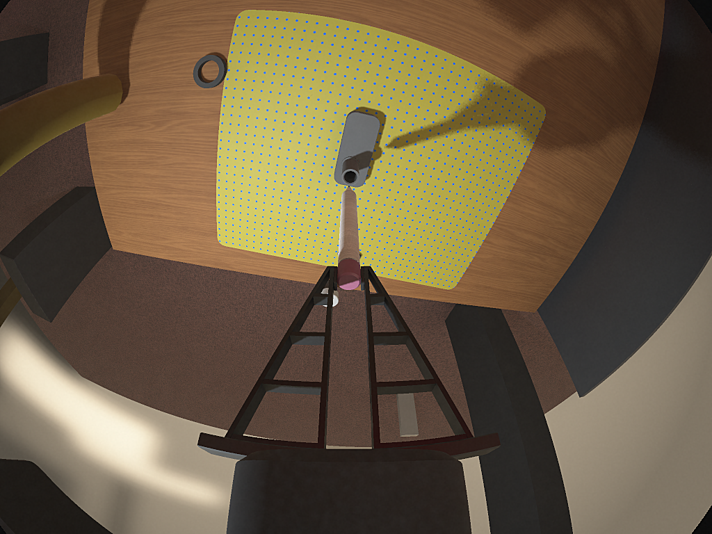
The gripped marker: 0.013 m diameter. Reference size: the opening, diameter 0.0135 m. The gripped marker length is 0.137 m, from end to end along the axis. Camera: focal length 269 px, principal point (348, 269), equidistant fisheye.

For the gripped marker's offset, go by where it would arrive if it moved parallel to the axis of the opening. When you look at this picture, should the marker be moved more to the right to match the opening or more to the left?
right
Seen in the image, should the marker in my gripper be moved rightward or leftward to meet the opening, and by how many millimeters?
Rightward, 2 mm
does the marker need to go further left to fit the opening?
no
